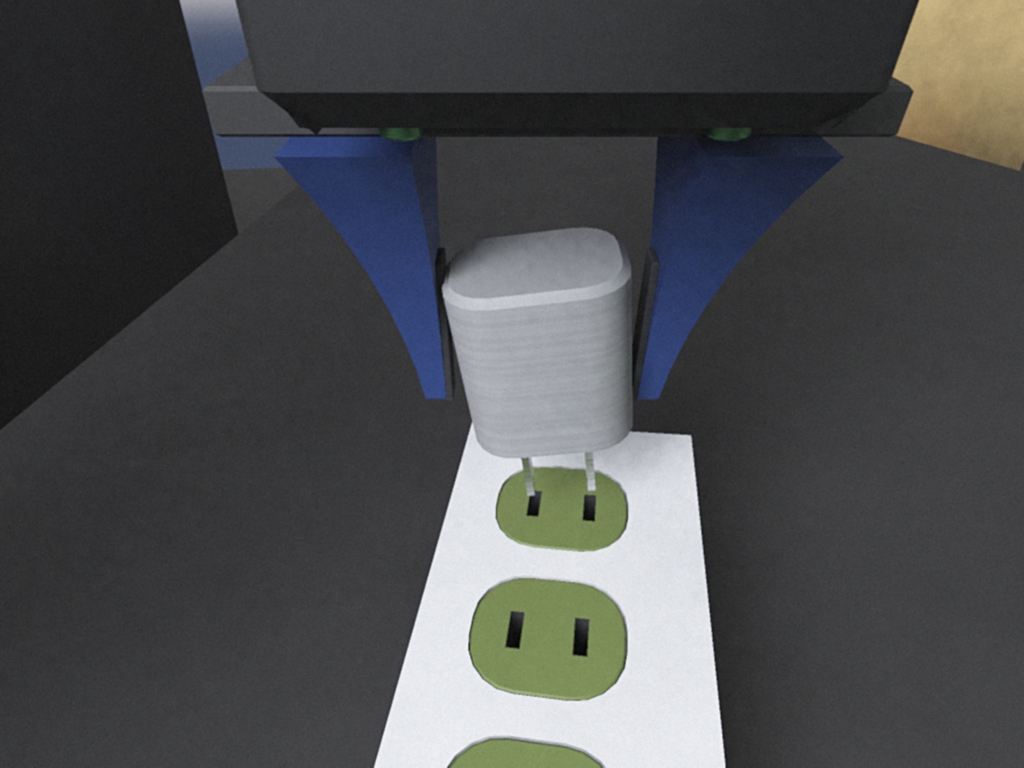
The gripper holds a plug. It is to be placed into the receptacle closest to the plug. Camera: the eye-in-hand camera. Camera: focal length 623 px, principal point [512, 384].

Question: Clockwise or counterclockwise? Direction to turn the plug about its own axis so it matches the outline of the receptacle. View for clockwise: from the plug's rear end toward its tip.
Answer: Clockwise
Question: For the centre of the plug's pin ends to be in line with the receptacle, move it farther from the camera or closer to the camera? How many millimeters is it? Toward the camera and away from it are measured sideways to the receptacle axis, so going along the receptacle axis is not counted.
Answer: Farther, 3.7 mm
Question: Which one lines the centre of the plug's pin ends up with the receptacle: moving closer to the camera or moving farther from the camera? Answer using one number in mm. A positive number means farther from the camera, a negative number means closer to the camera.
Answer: 3.7
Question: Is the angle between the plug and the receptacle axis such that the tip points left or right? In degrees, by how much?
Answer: Right, 4°
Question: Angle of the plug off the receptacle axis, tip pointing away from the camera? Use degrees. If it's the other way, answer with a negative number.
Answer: 0
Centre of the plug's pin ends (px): [560, 482]
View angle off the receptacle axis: 39°
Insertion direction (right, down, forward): [0.05, 0.77, 0.64]
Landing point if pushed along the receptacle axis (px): [560, 518]
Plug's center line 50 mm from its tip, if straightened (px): [559, 276]
